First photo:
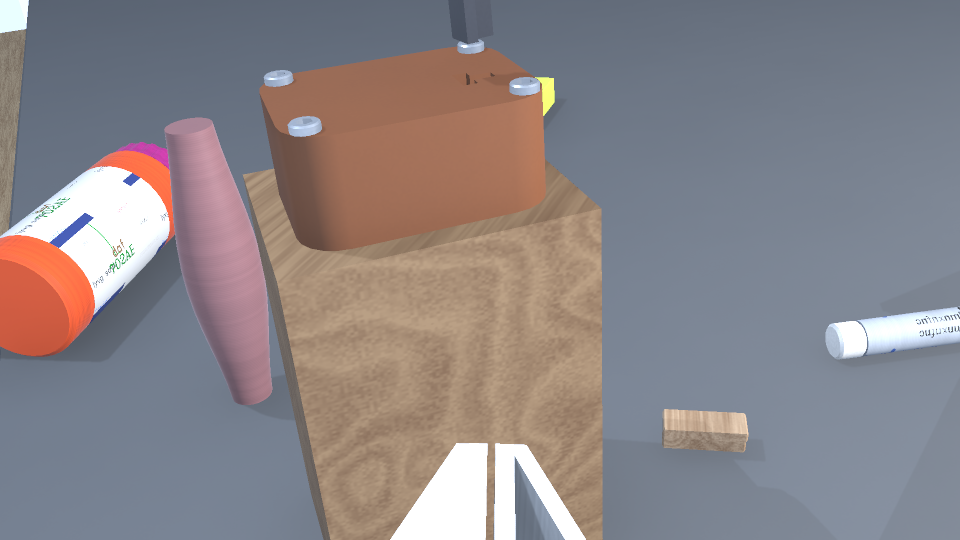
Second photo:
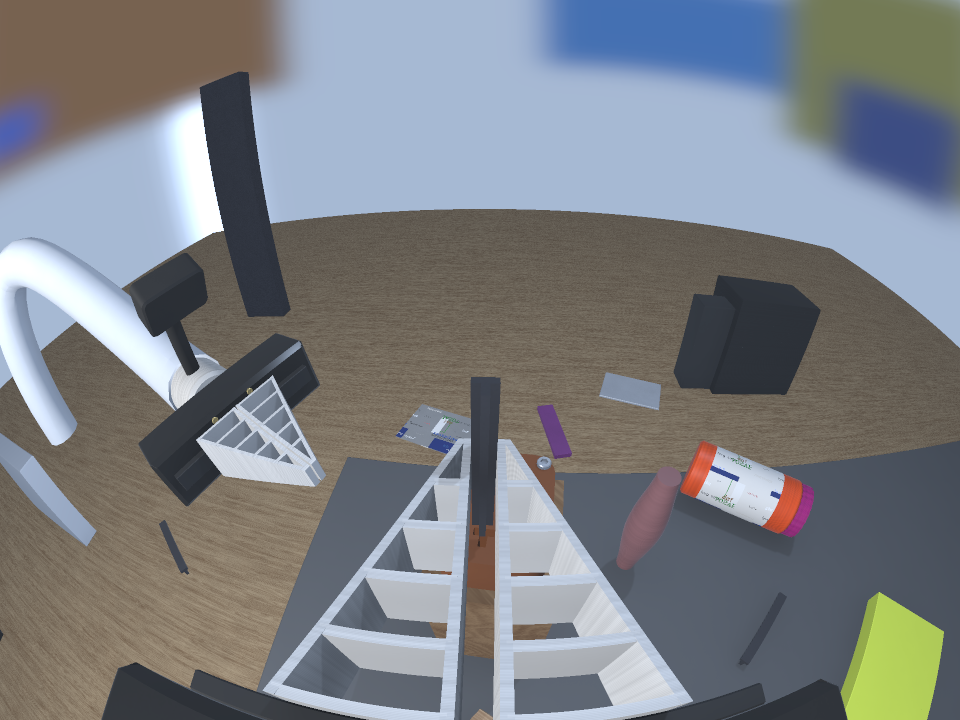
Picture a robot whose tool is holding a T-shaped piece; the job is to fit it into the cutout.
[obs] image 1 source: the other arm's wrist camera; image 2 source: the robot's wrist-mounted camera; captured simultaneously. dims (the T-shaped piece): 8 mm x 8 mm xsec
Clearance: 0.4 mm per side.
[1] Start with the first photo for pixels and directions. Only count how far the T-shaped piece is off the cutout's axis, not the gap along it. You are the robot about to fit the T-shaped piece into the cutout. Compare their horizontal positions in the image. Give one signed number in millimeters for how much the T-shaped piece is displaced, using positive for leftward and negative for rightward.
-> -0.8 mm
